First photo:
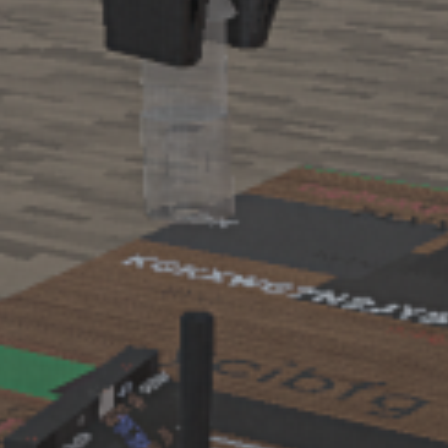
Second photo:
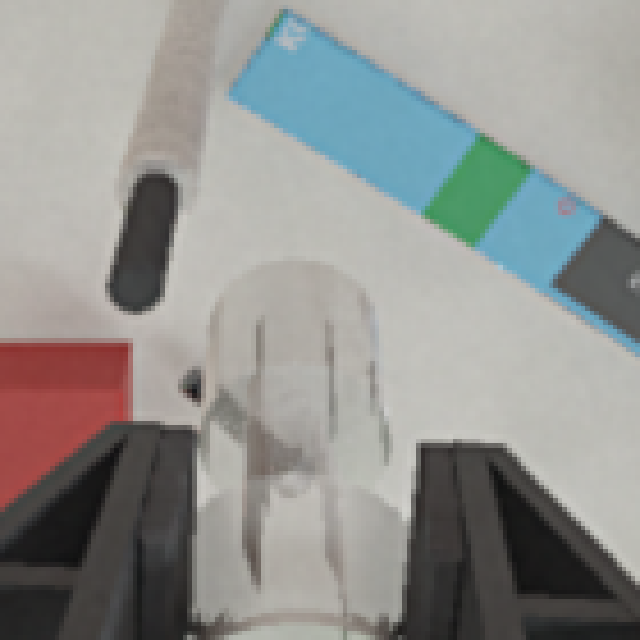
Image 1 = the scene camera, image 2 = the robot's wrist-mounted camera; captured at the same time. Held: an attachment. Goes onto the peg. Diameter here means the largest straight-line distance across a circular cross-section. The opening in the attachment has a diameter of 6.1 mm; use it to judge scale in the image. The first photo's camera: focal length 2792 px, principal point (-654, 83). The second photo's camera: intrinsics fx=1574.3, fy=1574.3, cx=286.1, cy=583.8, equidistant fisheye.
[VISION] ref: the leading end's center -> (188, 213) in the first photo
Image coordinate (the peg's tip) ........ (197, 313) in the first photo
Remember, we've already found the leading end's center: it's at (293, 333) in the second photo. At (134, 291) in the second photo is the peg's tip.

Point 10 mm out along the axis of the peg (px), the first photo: (199, 256)
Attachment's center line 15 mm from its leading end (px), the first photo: (185, 123)
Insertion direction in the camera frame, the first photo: [0.04, 0.97, 0.23]
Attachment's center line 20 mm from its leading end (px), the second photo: (295, 471)
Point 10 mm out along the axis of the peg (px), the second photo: (124, 336)
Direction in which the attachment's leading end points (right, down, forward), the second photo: [0.00, -0.61, 0.79]
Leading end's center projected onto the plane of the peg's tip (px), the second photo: (293, 233)
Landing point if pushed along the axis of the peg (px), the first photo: (185, 342)
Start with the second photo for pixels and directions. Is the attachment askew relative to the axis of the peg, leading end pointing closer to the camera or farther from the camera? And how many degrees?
3.3° closer
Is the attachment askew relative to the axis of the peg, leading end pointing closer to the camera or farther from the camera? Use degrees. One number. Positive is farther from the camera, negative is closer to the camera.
-3.3
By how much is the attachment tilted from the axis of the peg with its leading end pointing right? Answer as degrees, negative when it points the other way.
-0.6
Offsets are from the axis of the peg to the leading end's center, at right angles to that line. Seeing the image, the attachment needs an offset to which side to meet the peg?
The left
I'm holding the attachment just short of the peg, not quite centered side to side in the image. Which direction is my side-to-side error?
Rightward.
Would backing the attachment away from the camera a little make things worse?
No
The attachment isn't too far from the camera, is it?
No, it isn't.
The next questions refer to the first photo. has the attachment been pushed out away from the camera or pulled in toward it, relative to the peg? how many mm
pulled in toward the camera, 16.0 mm
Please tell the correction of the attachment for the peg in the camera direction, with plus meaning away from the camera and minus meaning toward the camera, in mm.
+16.0 mm
